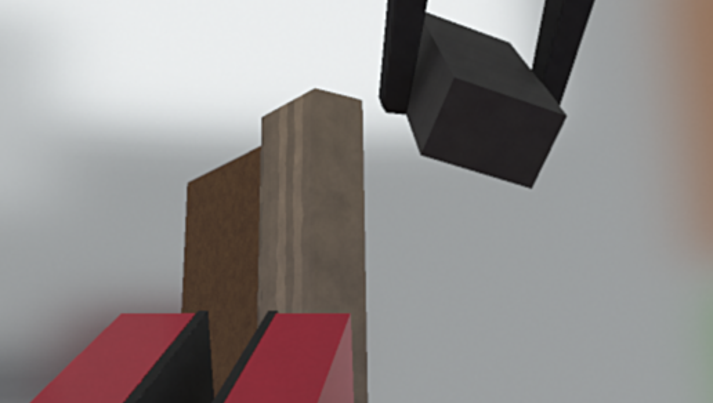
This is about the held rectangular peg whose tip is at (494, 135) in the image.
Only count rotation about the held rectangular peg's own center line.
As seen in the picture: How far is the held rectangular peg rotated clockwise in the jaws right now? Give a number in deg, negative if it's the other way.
13
